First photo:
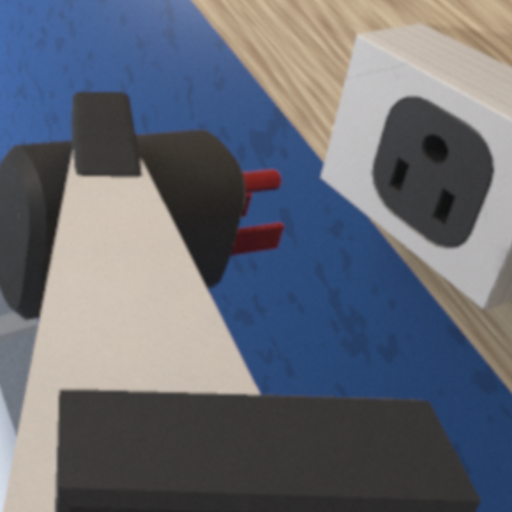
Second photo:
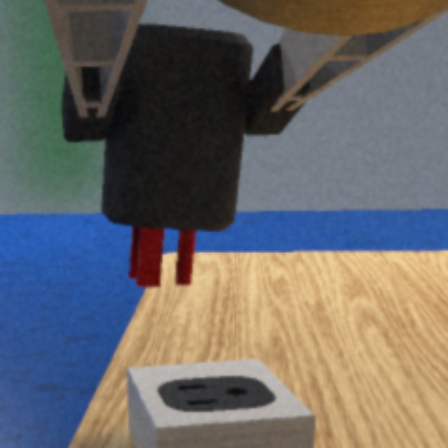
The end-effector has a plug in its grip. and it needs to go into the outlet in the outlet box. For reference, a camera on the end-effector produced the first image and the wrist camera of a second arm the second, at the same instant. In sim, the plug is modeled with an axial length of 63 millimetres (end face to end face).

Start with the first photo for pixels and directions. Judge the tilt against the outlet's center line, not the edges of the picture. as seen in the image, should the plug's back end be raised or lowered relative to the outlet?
it should be lowered.
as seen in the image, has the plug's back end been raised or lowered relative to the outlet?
it's been raised.
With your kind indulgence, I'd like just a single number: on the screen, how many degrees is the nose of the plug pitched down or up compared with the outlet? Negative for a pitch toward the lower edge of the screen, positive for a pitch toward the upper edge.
-6°
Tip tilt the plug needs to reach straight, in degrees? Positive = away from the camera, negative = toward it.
-3°
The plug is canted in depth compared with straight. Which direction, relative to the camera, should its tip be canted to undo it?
Toward the camera
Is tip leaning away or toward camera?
away
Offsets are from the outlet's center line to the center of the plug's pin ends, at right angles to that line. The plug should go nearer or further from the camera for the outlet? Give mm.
Nearer, 19.2 mm.
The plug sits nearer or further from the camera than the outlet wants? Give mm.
Further, 19.2 mm.
